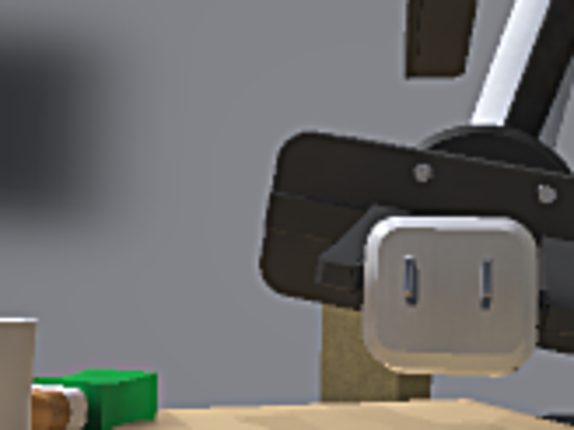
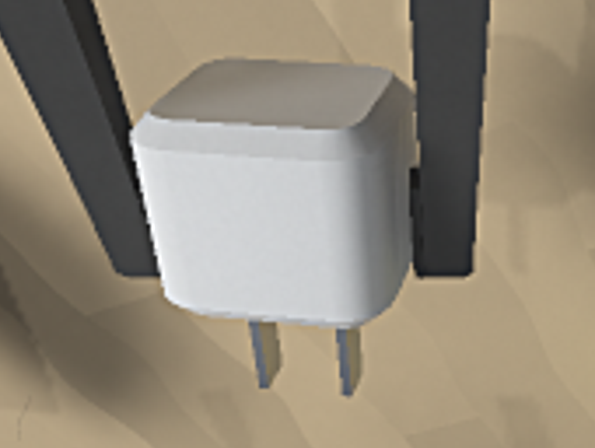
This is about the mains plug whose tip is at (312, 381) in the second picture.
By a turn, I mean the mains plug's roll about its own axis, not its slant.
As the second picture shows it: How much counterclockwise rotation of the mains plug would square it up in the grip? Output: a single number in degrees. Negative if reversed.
10
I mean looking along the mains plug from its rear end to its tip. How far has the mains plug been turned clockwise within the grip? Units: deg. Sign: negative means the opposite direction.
10
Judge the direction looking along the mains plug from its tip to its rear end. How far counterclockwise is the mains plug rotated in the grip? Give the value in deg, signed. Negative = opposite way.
10
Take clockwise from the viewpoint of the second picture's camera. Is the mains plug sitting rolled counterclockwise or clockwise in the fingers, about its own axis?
clockwise
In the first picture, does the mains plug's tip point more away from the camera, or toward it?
toward
